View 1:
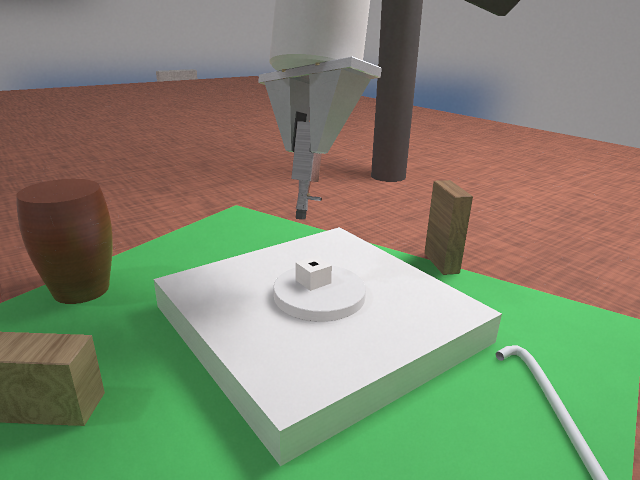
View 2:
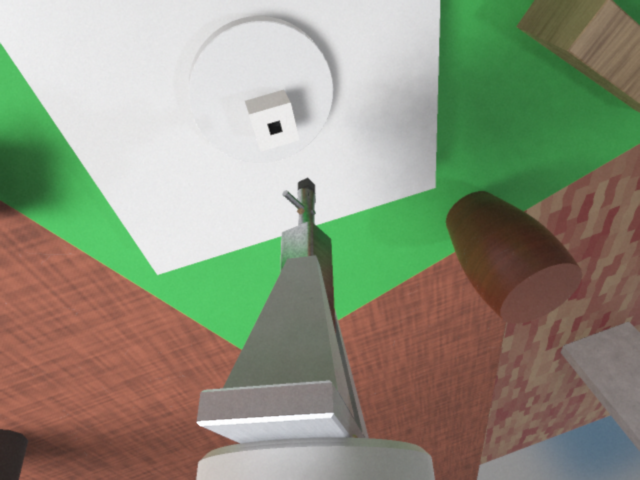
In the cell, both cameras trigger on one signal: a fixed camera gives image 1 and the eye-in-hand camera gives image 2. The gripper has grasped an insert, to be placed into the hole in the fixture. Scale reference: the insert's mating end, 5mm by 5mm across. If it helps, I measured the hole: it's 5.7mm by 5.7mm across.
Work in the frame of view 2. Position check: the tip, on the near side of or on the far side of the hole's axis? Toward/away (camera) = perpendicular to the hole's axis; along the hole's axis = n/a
Far side
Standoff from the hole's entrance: 30.2 mm
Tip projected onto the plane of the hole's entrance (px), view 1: (300, 260)

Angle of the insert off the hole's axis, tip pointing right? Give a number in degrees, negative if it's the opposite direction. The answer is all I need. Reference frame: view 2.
+17

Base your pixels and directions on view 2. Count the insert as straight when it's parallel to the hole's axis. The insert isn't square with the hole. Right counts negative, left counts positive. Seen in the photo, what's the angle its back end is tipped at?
17°
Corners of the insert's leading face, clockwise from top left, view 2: (298, 181), (307, 177), (314, 183), (304, 187)

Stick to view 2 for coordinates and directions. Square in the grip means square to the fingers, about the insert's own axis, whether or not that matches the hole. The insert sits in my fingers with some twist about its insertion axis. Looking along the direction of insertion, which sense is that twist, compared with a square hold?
Counterclockwise

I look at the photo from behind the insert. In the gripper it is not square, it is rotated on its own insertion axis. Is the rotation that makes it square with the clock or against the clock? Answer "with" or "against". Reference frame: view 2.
with
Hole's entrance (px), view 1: (313, 263)

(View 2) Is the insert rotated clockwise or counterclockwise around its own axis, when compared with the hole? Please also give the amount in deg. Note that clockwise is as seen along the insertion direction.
Counterclockwise, 24°

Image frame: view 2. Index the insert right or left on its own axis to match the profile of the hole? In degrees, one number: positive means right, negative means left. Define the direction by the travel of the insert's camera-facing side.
+24
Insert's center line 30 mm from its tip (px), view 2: (306, 248)
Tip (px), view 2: (306, 182)
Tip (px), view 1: (300, 219)

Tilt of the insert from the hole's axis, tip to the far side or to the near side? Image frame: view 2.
Near side

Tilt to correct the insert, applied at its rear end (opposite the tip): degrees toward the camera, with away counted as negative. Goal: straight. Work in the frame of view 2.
10°
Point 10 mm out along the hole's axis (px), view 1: (313, 250)
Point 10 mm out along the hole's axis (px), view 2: (279, 139)
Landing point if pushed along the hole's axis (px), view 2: (290, 144)
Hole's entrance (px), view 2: (275, 127)
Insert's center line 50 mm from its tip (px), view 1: (309, 142)
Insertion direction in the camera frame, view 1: [-0.02, 0.90, 0.43]
